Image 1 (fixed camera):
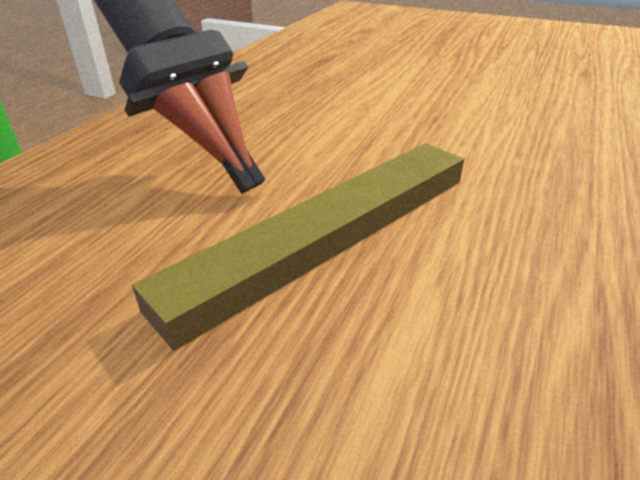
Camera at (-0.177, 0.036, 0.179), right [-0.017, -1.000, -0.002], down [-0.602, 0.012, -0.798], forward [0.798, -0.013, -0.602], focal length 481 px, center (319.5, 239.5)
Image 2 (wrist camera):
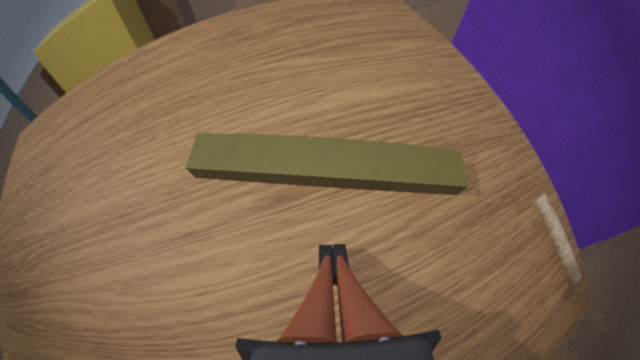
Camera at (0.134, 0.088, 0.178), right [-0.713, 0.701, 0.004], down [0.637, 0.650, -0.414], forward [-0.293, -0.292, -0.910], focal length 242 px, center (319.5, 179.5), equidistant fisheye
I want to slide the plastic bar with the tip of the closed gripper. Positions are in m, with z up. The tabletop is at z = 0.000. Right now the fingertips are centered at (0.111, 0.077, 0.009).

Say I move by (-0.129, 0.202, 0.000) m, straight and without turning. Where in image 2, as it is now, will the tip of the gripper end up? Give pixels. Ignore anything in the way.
(560, 276)

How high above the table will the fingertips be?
0.009 m

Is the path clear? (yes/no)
yes
